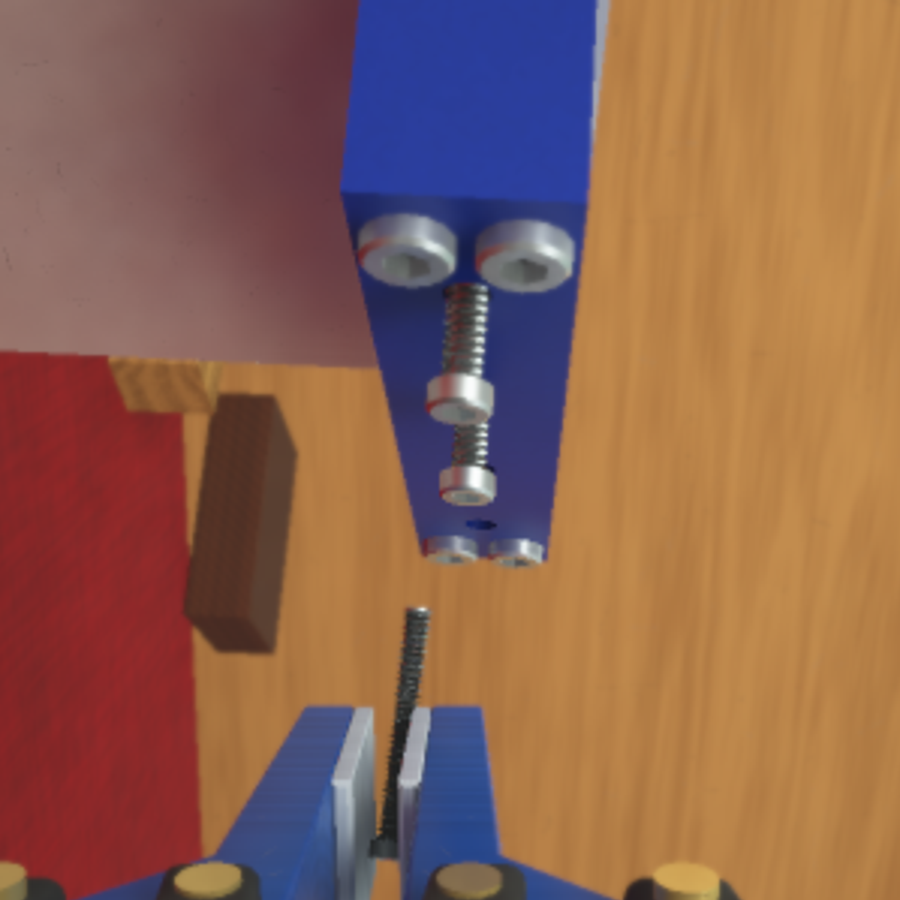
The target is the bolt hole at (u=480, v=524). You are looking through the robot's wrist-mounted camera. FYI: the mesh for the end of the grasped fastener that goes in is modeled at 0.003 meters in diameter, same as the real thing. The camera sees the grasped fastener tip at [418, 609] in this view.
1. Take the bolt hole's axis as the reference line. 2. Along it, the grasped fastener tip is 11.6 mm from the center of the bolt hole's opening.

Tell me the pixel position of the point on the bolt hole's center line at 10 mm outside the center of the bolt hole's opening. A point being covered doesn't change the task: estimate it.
[475, 611]
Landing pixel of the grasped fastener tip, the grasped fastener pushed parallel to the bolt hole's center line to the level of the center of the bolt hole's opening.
[426, 505]
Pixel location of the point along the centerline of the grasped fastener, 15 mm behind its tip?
[400, 752]
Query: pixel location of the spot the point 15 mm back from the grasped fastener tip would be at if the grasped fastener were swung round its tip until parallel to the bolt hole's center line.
[407, 751]
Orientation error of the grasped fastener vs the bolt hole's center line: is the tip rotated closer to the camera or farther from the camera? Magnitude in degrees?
6° closer
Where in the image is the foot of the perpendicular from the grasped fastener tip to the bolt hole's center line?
[474, 625]
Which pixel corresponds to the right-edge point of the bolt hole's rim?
[496, 525]
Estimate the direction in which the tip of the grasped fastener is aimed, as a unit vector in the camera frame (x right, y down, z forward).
[0.11, -0.98, 0.17]
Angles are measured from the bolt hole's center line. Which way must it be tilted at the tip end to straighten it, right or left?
left
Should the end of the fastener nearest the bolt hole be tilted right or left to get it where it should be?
left
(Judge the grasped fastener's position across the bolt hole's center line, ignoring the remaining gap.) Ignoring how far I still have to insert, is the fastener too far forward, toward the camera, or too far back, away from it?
It's too far forward.
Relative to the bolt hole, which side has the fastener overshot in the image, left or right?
Left
